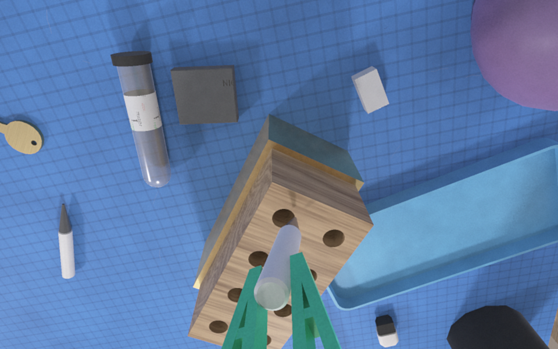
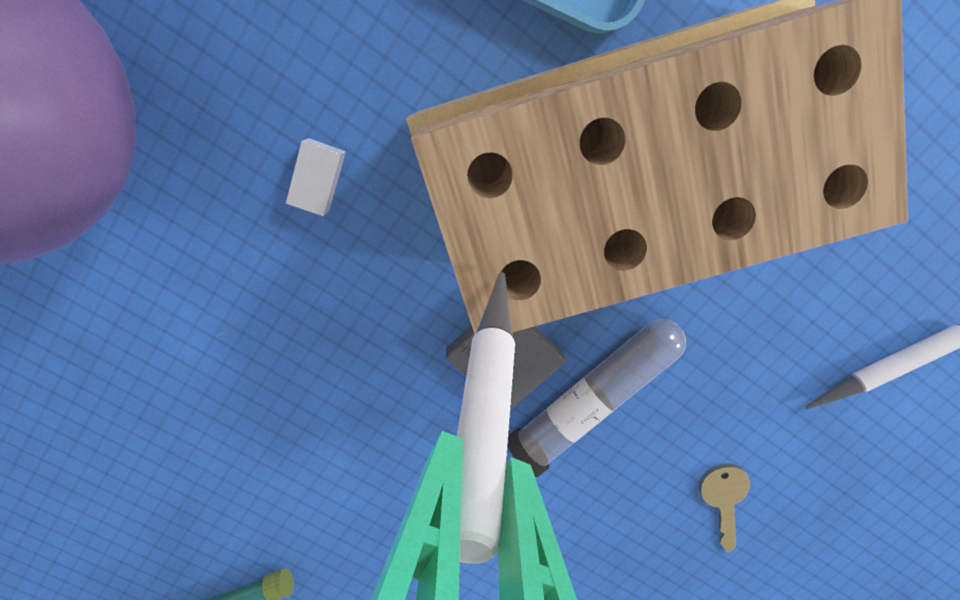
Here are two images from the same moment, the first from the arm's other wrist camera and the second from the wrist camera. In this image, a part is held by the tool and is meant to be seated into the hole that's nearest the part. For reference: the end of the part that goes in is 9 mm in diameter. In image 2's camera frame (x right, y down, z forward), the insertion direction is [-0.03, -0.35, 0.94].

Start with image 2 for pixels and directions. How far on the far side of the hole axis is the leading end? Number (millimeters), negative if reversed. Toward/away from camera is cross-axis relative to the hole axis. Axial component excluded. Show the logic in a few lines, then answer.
Image 2: leading end at [501, 274], hole at [519, 280]
Image 1: leading end at [295, 218], hole at [283, 218]
Let g be the gap along the axis, d the offset away from image 2's camera, and s the offset to the right in image 2
s ≈ -4.4 mm
In image 2 it looks -2.8 mm out along the axis: 0.33 g + 0.94 d + 0.04 s = -2.8
In image 1 it looks 0.5 mm out along the axis: 0.57 g - 0.43 d + 0.7 s = 0.5
Solving: g = 3.3 mm, d = -4.0 mm
=> -4.0
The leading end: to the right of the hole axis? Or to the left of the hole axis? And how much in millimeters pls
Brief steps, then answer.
Leading end at [501, 274], hole at [519, 280]
Gap along the axis ≈ 3.3 mm
Pushed straight in, it lands at [500, 271]
Its miss has a component of 16.2 px left
Scale that way ≈ 3.7 px/mm
Offset = 16.2 / 3.7 = 4.4 mm
=> Left, 4.4 mm
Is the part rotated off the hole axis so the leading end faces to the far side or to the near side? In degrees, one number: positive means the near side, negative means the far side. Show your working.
Leading end at [501, 274]
50 mm back along its center line: [483, 426]
If it were straight, that would be at [519, 358]
The difference has a component of 66.4 px to the far side
At about 4.62 px/mm, that's 66.4 / 4.62 = 14.4 mm
Its rear end leans asin(14.4 / 50) = 17° that way, so its leading end points to the near side
=> 17
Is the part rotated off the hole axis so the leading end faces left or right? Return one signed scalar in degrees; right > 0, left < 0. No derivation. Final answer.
12
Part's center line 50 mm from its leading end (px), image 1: [282, 258]
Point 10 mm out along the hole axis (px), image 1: [284, 230]
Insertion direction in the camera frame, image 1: [-0.02, -0.46, 0.89]
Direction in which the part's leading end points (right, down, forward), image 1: [0.13, -0.15, 0.98]
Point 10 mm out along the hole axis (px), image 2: [523, 292]
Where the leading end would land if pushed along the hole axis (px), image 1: [294, 215]
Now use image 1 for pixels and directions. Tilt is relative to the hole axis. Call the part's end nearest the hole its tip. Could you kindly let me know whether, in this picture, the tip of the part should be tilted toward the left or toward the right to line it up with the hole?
The tip should be tilted toward the left.
